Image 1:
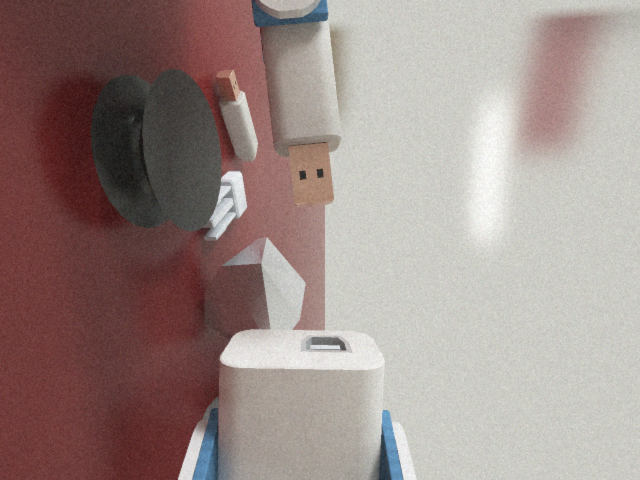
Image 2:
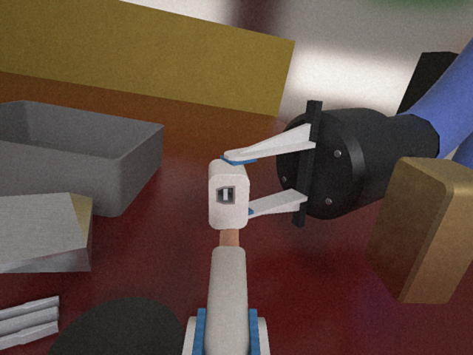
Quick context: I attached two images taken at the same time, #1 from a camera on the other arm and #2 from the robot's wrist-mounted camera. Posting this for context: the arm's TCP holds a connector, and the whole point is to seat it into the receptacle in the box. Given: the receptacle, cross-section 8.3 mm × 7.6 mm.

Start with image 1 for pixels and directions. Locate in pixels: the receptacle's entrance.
x=325, y=343
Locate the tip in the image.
x=314, y=204
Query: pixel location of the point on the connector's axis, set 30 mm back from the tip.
x=298, y=64
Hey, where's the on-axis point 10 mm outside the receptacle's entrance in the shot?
x=327, y=297
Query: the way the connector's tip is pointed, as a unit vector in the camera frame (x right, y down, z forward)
[0.11, 0.99, -0.02]
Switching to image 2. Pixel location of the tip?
x=229, y=235
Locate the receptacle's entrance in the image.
x=225, y=195
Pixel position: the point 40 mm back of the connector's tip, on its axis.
x=226, y=340
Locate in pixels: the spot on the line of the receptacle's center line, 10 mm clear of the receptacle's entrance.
x=226, y=204
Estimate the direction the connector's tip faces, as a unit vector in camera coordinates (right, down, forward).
[-0.01, -0.51, 0.86]
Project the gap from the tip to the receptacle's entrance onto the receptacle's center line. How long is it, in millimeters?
29.8 mm
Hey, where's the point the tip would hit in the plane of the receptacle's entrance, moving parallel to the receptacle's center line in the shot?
x=225, y=201
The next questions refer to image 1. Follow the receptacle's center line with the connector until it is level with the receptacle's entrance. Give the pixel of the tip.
x=309, y=342
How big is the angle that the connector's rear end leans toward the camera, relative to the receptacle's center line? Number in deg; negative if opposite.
-4
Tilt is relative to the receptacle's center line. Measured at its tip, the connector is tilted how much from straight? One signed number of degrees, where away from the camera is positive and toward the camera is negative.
-4°
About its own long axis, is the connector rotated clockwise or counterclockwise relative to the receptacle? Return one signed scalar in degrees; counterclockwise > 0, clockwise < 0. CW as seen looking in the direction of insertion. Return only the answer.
0
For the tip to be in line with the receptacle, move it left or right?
Right
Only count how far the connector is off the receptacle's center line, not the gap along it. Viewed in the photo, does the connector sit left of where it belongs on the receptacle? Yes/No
Yes
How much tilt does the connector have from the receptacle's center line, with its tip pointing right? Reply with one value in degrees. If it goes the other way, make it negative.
8
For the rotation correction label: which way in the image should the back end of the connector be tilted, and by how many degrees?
Right, 8°
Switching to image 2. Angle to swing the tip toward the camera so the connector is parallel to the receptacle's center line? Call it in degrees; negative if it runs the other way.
-8
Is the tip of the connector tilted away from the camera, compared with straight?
No
